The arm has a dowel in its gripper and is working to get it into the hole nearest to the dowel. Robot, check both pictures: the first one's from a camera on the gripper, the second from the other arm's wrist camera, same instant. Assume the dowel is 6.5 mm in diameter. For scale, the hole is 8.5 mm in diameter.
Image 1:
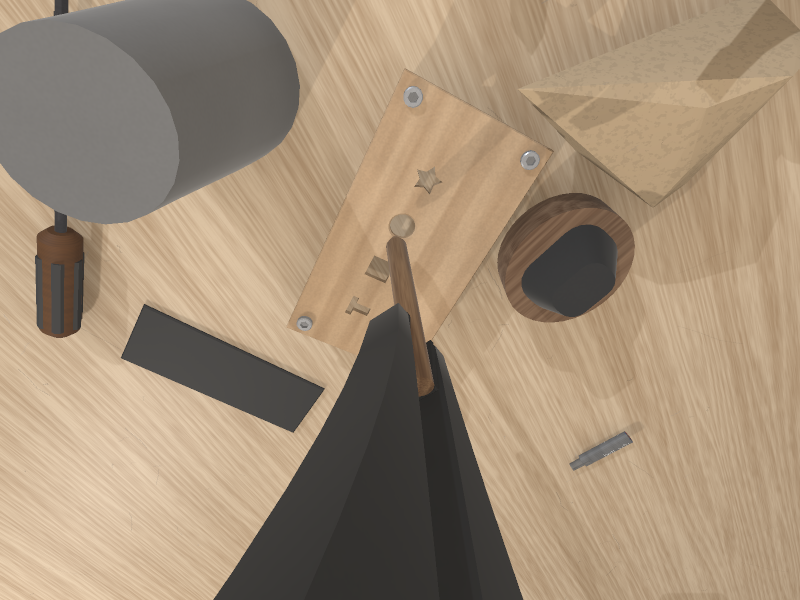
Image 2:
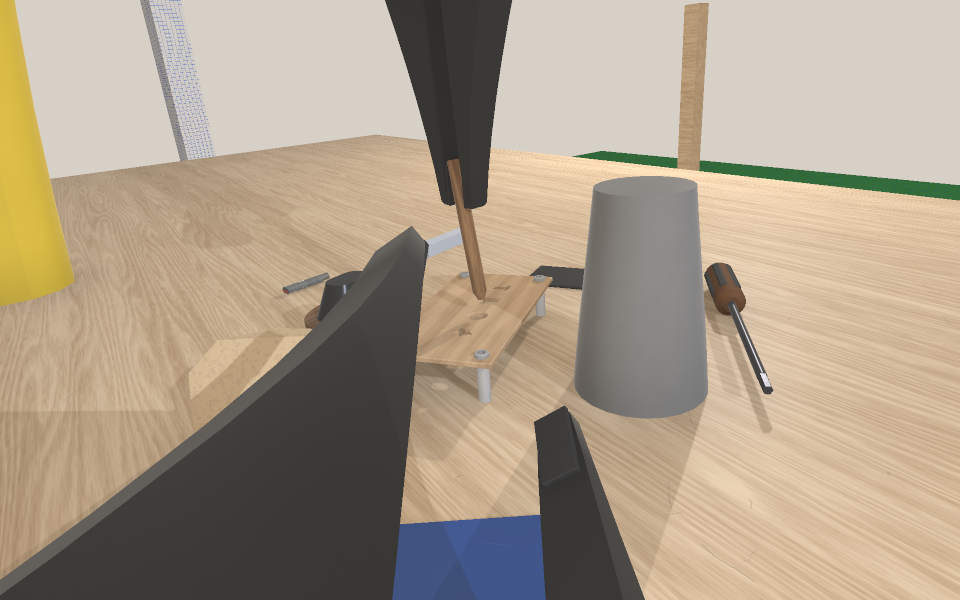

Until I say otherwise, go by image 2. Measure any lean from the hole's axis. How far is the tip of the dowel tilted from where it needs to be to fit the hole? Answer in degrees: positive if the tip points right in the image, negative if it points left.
+6°
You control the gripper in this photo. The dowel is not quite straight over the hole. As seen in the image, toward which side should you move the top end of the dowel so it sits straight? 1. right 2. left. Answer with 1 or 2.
1
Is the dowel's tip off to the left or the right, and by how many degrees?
The right, 6°
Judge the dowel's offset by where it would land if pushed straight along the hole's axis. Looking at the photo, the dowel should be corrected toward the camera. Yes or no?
Yes
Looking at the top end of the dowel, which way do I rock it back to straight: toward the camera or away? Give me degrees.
Toward the camera, 9°
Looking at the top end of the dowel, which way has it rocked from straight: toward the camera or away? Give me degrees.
Away from the camera, 9°
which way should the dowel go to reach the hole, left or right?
left
